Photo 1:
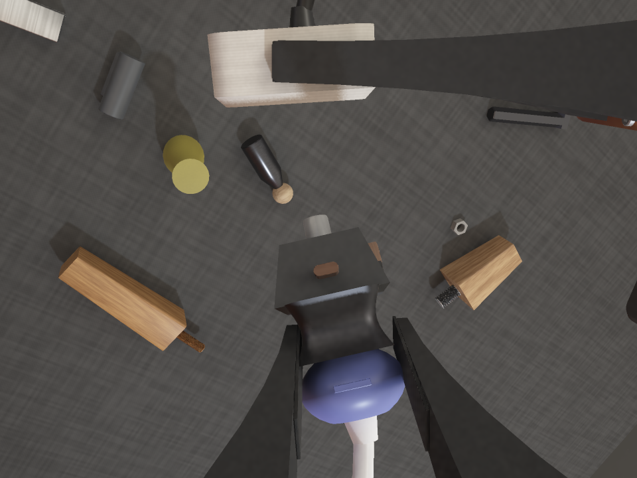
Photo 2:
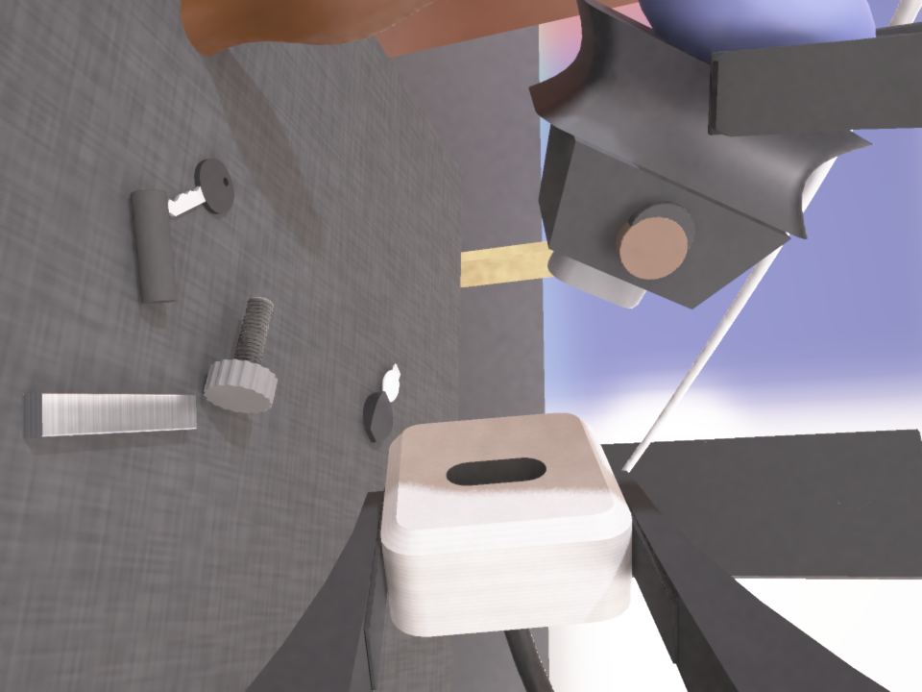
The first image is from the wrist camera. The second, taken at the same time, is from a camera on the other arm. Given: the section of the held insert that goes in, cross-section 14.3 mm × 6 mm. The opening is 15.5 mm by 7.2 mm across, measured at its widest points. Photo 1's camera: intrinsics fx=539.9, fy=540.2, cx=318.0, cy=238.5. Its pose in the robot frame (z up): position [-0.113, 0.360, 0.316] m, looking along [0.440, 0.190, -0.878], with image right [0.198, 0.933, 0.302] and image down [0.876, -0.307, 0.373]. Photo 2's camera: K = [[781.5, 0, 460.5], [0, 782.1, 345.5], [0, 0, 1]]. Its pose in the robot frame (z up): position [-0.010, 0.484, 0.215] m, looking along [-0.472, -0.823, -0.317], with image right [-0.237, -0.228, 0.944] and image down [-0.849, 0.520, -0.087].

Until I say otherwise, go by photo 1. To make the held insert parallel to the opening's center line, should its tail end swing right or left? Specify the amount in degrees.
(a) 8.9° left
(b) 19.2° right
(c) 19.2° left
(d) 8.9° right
a
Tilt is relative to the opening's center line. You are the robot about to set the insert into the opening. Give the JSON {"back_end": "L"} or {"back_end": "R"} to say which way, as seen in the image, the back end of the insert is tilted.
{"back_end": "R"}
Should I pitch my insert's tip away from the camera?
No.
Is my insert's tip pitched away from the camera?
Yes.
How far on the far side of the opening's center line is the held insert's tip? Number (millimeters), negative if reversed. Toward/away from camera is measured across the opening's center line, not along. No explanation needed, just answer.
-14.9
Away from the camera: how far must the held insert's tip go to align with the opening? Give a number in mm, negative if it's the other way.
14.9
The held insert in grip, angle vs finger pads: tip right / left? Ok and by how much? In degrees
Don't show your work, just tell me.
Left, 9.0°
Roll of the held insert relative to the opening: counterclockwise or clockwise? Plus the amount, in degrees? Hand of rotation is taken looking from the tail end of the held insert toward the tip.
Clockwise, 1.5°
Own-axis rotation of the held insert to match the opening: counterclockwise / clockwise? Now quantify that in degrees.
Counterclockwise, 1.5°
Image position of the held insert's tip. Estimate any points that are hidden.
(315, 222)
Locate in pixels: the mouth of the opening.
(307, 100)
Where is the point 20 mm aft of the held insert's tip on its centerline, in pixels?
(334, 302)
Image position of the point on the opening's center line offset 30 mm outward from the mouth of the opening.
(314, 213)
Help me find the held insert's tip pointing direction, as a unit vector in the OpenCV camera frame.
[-0.22, -0.96, 0.19]
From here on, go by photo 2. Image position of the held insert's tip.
(591, 286)
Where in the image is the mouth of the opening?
(496, 471)
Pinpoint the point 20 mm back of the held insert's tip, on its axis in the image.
(665, 157)
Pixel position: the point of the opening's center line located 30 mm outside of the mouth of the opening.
(483, 282)
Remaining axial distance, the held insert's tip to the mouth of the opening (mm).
28.4 mm
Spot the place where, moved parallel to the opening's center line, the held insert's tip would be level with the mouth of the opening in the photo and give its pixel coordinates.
(593, 465)
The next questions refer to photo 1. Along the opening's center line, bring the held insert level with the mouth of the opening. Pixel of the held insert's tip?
(308, 102)
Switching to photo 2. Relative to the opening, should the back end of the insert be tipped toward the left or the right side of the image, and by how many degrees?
Toward the left side, 28.5 degrees
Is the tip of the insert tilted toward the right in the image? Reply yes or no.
no
